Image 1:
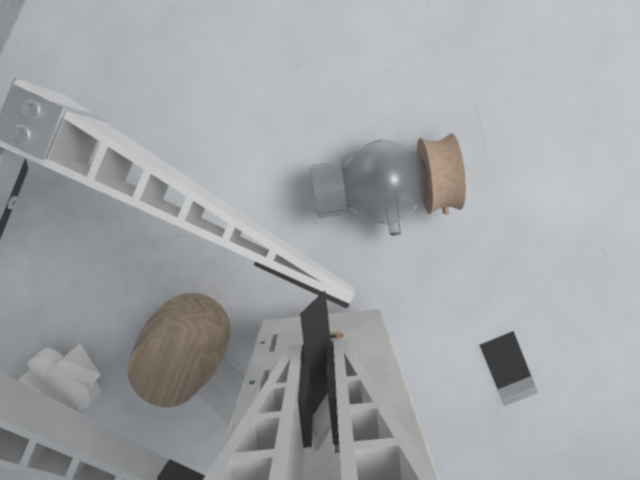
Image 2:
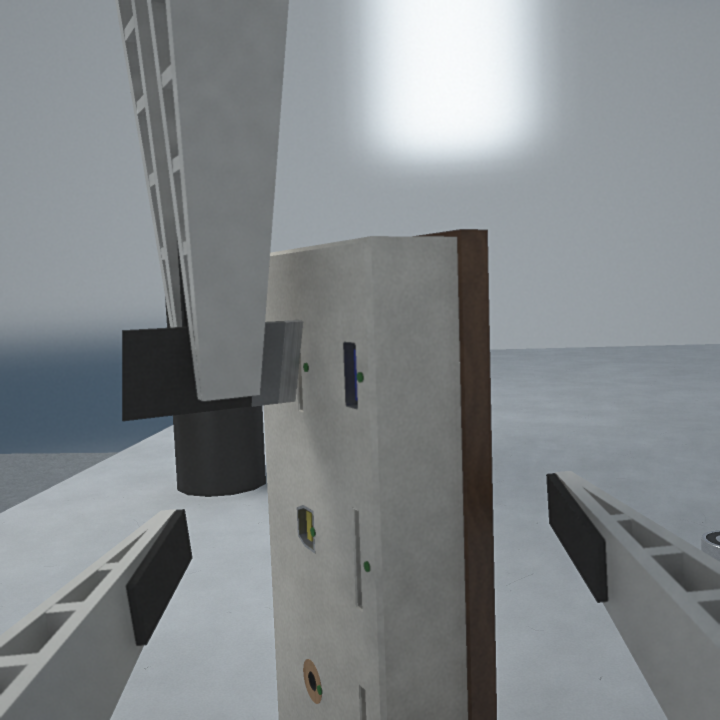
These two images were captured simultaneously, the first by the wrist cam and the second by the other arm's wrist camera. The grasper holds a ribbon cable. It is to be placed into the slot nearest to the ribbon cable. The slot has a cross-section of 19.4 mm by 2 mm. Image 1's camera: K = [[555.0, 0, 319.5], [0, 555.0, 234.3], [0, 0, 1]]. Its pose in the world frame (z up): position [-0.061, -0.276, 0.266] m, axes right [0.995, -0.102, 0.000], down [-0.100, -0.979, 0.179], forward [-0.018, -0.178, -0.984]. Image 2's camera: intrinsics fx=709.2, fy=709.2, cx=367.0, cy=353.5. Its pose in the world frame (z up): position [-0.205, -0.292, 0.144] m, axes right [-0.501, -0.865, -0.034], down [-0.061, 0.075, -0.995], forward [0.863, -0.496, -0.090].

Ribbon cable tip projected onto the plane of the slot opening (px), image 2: (303, 361)
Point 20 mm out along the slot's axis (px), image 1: (329, 362)
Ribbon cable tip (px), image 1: (327, 431)
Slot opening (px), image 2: (298, 365)
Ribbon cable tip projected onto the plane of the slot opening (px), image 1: (328, 435)
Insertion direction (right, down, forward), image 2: [0.86, -0.07, 0.50]
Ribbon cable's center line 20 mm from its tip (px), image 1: (320, 360)
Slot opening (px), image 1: (337, 431)

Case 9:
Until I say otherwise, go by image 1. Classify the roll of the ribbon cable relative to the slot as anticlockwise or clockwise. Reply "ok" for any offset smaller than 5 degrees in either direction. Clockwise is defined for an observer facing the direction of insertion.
Clockwise

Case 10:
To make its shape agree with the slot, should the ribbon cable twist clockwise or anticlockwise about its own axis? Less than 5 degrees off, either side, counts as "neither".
Anticlockwise
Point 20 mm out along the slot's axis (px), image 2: (208, 374)
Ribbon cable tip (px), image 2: (298, 361)

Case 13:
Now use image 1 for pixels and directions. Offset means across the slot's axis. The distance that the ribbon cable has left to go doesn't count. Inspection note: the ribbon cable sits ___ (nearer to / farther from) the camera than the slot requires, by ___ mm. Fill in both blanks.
Nearer to, 1.1 mm

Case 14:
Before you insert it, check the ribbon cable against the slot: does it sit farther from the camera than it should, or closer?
Closer

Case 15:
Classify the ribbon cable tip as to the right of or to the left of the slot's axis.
Left

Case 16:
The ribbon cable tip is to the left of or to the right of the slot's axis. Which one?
Left
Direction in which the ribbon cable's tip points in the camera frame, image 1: [0.10, 0.98, 0.18]

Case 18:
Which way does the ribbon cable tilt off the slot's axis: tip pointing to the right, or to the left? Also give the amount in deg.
0 degrees

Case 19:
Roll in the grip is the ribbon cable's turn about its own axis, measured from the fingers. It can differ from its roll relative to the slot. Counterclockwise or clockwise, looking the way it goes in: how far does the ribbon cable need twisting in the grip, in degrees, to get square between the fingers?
counterclockwise, 18 degrees

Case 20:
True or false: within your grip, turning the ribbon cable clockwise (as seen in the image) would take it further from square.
True
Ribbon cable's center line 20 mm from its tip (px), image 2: (206, 369)

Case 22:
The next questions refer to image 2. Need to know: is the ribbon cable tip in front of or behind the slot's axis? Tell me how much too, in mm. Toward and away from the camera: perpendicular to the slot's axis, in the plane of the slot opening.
2.6 mm in front

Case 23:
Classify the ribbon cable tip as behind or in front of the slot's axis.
In front
